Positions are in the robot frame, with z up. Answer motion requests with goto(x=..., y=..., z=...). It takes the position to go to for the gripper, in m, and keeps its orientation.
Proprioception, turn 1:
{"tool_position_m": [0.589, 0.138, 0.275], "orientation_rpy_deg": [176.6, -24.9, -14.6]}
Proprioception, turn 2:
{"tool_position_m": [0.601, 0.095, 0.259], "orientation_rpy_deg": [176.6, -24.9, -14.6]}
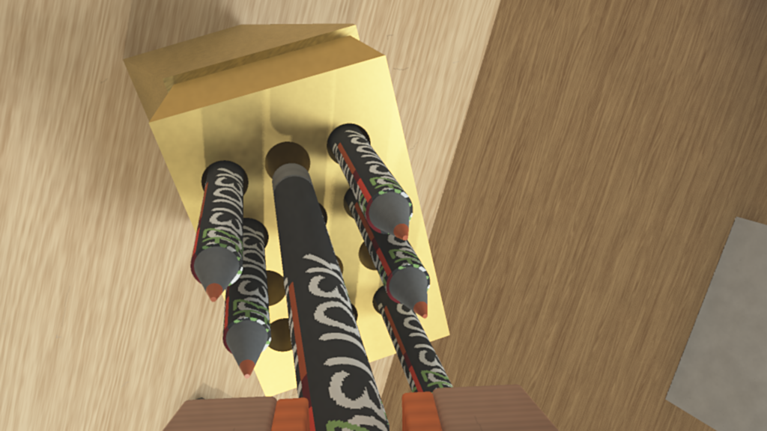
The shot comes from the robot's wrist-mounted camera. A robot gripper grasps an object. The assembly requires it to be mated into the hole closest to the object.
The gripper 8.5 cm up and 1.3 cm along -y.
goto(x=0.601, y=0.082, z=0.344)

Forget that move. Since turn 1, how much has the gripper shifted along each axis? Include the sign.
[0.012, -0.043, -0.016]
